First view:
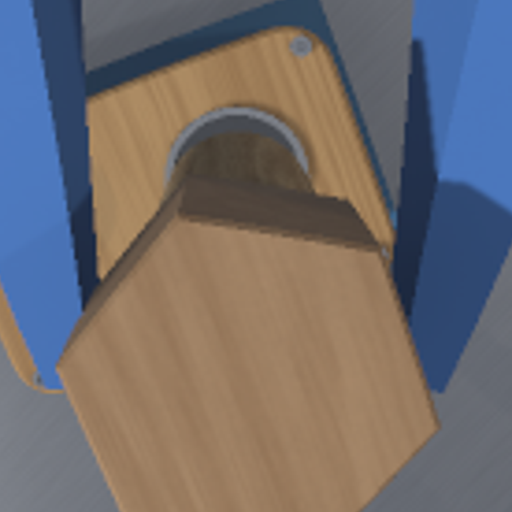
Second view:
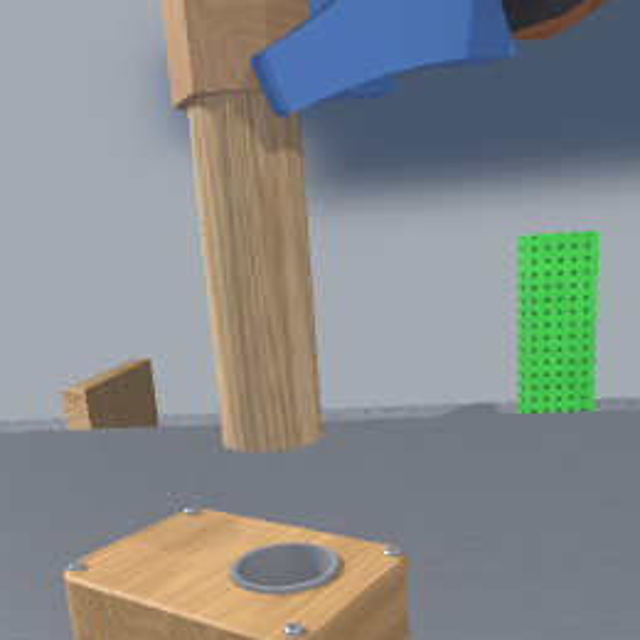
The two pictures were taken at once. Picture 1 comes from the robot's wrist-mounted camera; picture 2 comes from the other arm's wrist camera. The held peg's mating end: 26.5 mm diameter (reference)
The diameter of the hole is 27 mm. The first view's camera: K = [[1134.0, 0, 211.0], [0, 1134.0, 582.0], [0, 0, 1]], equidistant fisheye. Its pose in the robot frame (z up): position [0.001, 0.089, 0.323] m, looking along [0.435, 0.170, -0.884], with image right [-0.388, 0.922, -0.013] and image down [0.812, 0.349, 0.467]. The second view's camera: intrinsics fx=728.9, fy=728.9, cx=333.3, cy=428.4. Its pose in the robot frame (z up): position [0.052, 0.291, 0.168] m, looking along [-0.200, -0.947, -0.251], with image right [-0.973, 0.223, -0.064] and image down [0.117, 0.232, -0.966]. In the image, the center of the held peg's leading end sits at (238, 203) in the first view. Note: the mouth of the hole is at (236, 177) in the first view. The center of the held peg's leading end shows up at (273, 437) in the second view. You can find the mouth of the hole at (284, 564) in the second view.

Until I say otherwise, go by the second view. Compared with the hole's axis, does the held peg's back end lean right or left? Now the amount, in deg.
0°
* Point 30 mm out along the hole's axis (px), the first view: (238, 198)
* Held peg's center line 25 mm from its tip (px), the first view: (240, 227)
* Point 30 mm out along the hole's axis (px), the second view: (275, 462)
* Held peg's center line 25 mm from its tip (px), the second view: (265, 344)
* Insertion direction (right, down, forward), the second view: [0.06, 0.97, 0.25]
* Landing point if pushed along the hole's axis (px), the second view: (284, 564)
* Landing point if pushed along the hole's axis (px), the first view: (237, 177)
